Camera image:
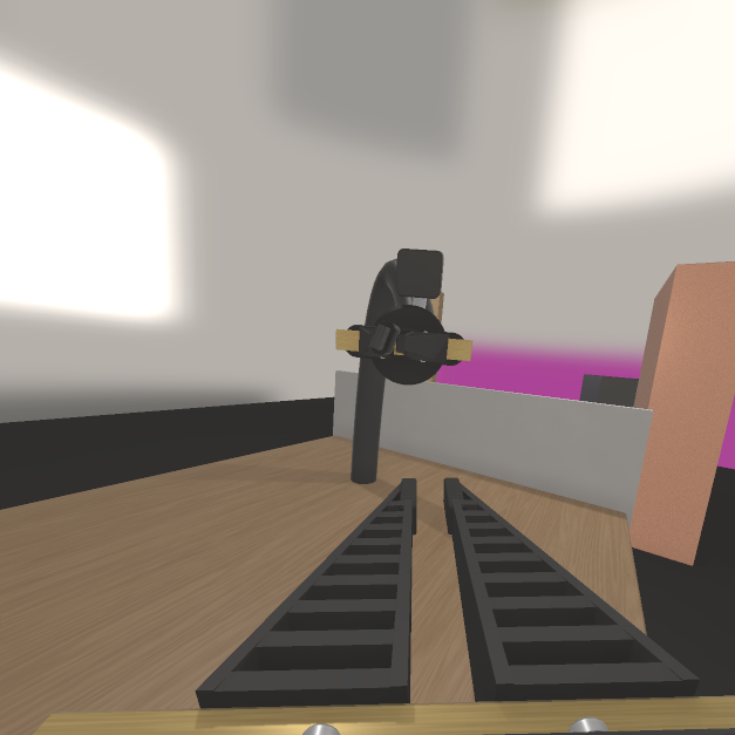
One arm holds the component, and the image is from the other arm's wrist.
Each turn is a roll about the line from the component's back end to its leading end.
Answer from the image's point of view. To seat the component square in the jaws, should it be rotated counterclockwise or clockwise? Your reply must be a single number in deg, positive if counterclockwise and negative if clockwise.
18.2
